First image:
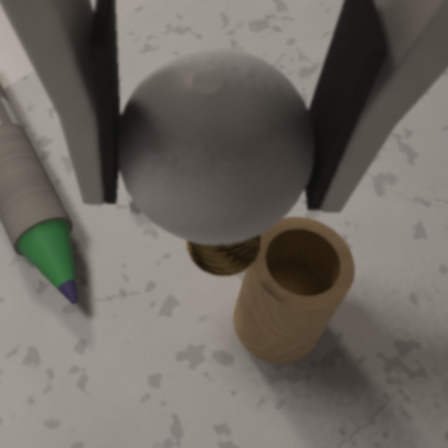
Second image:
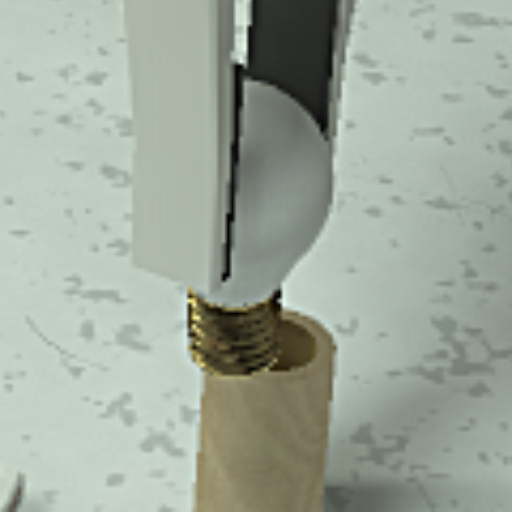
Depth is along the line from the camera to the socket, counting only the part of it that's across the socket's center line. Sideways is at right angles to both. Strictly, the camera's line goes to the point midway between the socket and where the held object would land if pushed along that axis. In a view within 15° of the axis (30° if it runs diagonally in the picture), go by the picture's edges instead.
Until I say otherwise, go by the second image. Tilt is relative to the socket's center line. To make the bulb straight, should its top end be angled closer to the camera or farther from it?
It should be angled farther from the camera.
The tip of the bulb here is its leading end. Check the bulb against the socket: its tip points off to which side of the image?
Right
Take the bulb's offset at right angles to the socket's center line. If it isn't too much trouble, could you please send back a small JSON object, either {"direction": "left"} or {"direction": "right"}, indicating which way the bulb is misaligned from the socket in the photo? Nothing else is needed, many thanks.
{"direction": "left"}
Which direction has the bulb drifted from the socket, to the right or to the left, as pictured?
It has drifted to the left.
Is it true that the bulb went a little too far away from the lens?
No
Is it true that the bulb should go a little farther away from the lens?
Yes
